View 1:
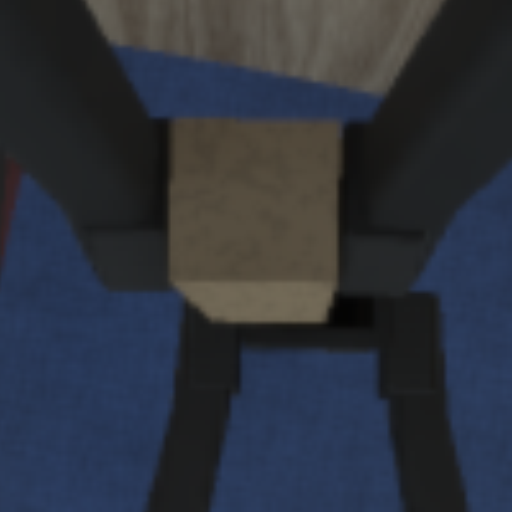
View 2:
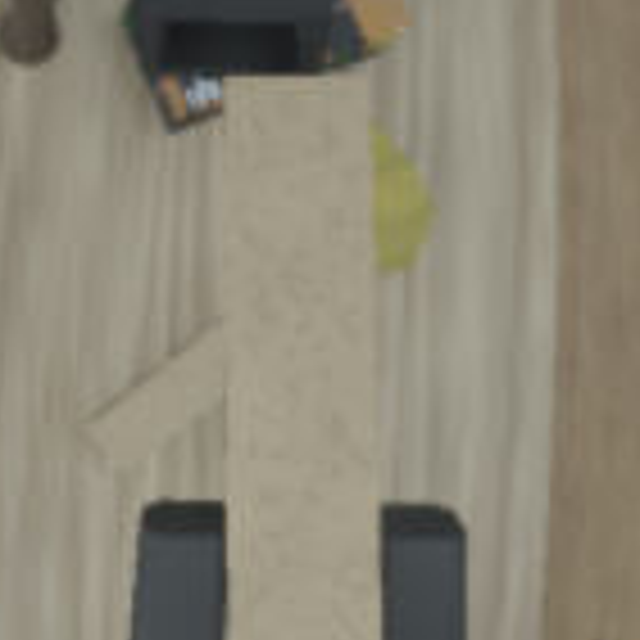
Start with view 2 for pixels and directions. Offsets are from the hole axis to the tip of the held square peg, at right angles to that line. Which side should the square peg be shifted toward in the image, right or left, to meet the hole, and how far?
Left, 9.2 mm
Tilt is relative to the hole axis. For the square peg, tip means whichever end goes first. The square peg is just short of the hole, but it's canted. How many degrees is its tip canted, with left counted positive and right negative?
+1.8°
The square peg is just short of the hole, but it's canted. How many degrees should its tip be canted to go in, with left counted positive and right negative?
-1.8°
